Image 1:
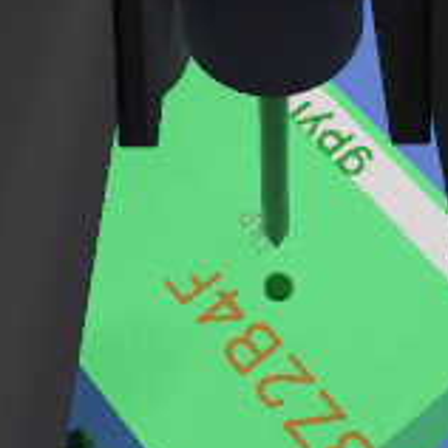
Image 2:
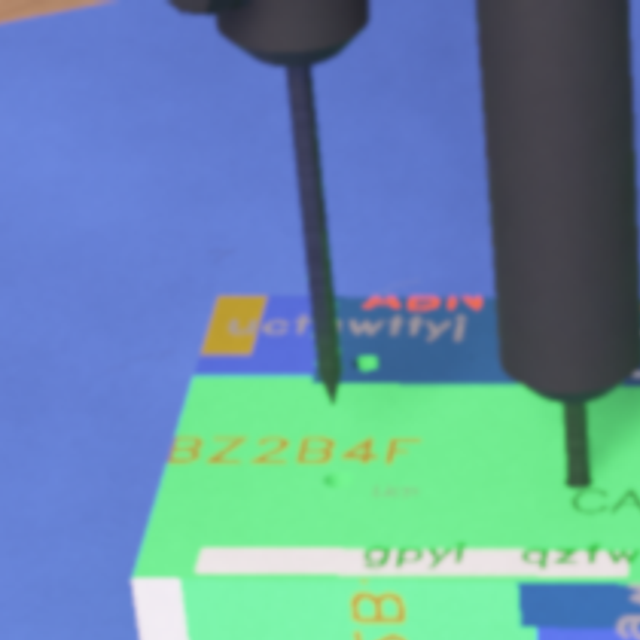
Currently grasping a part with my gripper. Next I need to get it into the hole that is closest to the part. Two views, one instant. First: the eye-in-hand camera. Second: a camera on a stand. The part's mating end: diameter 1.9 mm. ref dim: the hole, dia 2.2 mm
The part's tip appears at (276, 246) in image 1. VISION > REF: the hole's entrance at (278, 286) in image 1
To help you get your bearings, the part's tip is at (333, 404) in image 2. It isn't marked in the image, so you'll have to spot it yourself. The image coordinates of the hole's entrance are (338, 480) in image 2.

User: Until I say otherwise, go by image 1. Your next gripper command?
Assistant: It's lined up and straight, so slide it straight in.
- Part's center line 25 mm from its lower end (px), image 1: (272, 57)
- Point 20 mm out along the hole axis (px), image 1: (276, 150)
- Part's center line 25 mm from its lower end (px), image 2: (299, 81)
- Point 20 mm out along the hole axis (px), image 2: (313, 232)
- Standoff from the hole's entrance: 0.0063 m
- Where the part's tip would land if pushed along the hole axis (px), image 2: (340, 479)
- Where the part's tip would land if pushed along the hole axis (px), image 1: (276, 285)
